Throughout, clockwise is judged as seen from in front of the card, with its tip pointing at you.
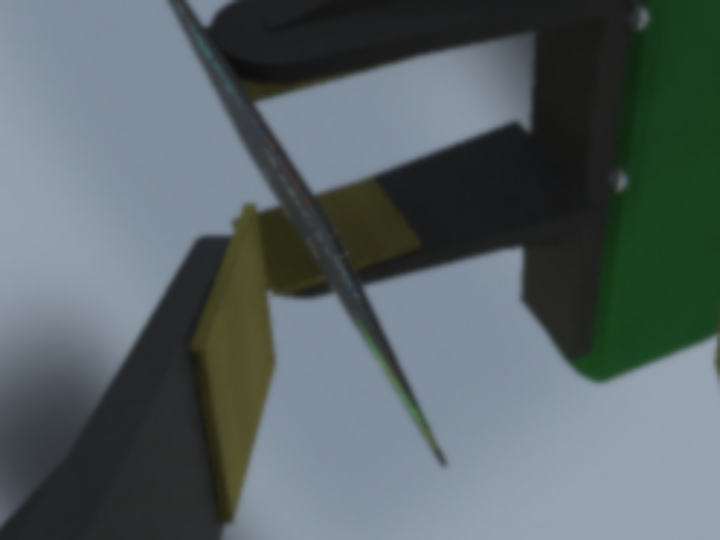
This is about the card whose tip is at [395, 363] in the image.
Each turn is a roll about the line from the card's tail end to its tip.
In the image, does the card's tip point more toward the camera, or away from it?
toward
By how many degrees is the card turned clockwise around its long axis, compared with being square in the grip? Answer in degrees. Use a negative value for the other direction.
-15.1
